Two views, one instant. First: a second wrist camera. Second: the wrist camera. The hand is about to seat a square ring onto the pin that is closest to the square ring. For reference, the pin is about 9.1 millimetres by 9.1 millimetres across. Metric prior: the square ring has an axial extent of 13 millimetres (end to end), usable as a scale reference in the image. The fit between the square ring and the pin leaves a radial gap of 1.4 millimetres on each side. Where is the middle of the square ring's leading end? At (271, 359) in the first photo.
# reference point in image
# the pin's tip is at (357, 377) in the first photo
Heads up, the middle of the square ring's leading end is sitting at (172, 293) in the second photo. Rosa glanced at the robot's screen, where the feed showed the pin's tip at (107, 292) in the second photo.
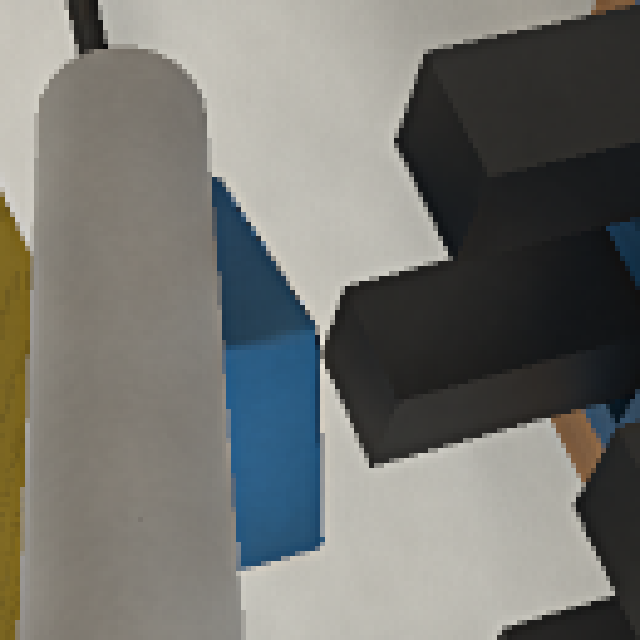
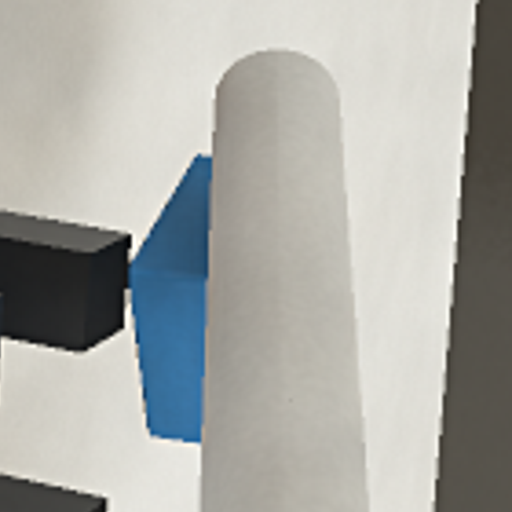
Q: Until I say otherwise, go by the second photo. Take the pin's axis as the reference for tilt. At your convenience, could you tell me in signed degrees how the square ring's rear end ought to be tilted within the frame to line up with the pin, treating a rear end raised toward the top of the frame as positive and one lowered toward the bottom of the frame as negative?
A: -3°

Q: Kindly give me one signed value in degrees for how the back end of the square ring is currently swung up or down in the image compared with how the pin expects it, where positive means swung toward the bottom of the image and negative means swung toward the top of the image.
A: -3°

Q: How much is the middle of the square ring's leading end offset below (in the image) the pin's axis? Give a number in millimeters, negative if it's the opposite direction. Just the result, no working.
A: -1.0

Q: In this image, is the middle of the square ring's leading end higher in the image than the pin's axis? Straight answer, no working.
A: Yes

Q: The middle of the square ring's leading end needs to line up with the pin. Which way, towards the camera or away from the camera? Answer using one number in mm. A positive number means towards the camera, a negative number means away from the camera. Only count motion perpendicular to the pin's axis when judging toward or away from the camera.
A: 2.8

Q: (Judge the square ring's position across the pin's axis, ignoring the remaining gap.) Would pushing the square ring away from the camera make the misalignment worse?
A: Yes

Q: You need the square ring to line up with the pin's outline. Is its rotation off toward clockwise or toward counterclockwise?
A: It's off toward counterclockwise.

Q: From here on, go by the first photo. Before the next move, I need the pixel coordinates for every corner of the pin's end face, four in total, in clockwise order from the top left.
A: (344, 285), (397, 401), (370, 467), (320, 354)

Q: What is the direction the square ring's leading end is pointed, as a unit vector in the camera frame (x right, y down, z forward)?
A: [0.95, -0.22, 0.23]

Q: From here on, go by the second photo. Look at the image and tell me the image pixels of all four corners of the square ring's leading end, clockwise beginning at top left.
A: (196, 149), (213, 313), (147, 440), (124, 268)

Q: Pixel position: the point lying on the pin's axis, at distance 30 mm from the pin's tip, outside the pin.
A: (433, 354)

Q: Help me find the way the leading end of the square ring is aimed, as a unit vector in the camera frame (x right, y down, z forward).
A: [-0.96, -0.10, 0.26]

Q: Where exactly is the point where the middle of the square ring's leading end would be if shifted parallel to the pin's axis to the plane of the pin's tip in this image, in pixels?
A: (121, 283)

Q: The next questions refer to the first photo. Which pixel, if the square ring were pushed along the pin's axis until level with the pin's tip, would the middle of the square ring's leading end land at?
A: (340, 341)

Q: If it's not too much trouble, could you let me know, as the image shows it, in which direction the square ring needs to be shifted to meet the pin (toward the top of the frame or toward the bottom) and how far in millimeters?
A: Toward the bottom of the frame, 2.6 mm

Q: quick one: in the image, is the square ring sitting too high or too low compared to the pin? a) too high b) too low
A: a

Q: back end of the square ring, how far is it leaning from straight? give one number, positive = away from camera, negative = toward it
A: +3°

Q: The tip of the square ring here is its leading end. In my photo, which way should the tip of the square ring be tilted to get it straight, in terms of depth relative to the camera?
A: Away from the camera
